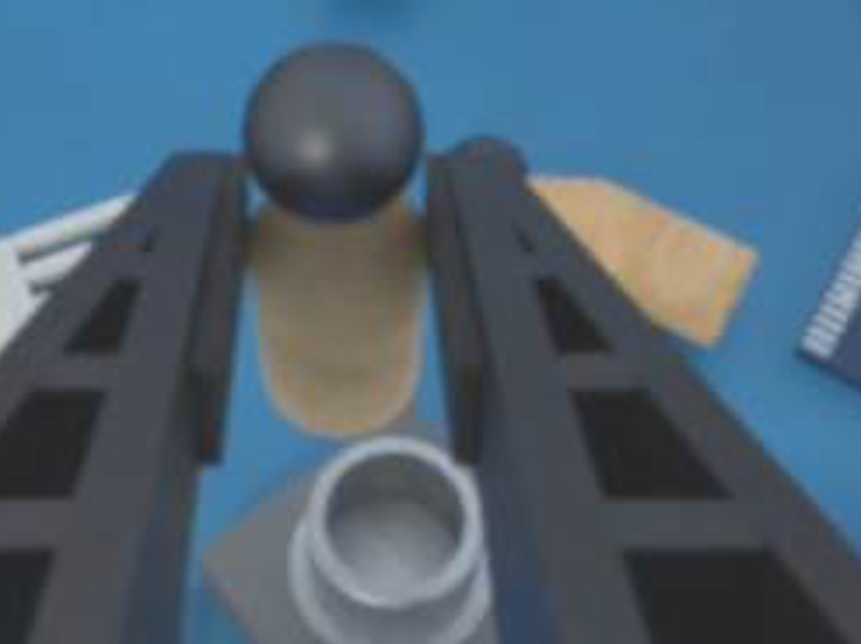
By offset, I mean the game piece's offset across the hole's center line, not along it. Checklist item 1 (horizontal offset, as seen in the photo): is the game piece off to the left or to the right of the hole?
Left
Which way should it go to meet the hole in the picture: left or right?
Right
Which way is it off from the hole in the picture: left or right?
Left
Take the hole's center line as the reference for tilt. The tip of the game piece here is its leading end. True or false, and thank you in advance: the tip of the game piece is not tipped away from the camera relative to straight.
False
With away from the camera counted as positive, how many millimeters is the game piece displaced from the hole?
2.3 mm
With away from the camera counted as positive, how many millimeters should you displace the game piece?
-2.3 mm
